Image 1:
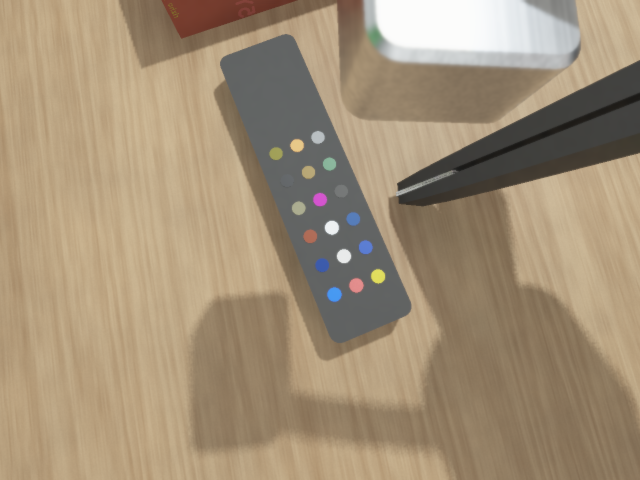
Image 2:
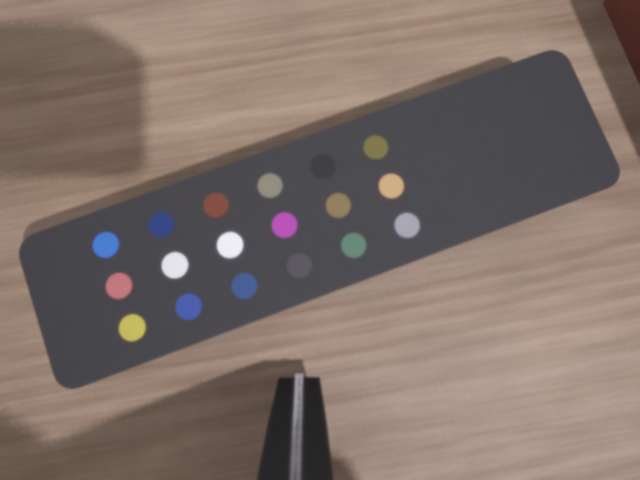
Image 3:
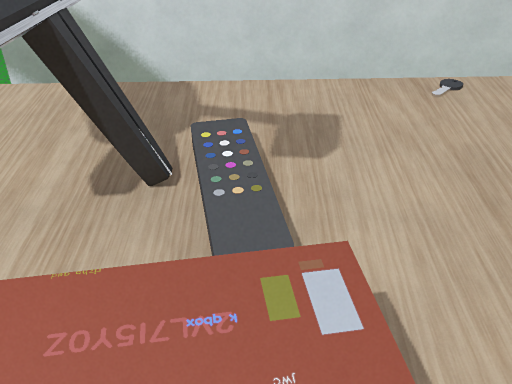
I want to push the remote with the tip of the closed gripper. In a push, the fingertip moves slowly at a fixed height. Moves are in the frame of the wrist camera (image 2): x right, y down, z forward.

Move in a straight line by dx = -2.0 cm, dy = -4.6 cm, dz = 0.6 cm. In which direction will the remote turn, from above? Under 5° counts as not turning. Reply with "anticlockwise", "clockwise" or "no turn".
clockwise
